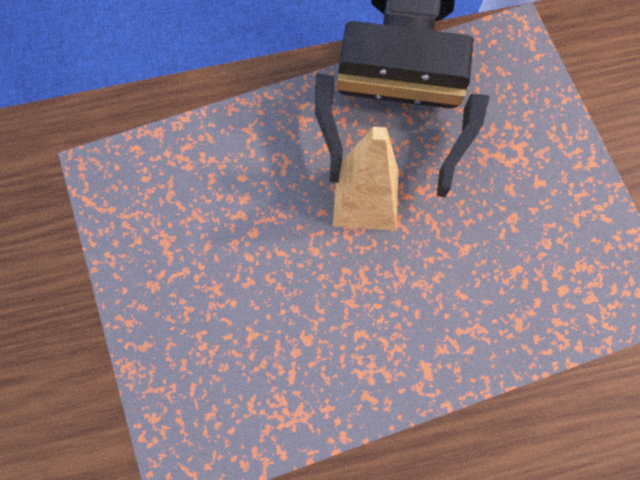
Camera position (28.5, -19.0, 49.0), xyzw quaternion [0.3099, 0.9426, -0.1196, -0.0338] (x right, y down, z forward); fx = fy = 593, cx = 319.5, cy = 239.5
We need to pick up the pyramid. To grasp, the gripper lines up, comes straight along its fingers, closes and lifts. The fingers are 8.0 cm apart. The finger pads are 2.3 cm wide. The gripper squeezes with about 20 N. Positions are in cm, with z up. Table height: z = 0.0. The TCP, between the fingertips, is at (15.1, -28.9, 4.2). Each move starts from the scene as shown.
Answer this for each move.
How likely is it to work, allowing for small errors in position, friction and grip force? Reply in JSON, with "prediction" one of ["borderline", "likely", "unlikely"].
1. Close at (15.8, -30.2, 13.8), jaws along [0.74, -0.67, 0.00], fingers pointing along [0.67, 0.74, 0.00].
{"prediction": "borderline"}
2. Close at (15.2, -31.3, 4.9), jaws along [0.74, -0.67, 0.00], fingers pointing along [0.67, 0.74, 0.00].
{"prediction": "likely"}
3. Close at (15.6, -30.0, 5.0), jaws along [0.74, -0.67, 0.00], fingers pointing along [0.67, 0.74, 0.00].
{"prediction": "likely"}
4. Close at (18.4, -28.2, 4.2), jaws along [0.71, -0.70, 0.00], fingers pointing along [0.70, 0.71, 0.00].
{"prediction": "likely"}
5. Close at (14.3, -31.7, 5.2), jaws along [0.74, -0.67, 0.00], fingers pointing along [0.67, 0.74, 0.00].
{"prediction": "unlikely"}
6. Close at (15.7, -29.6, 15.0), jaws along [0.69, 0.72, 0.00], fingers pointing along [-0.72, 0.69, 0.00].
{"prediction": "unlikely"}
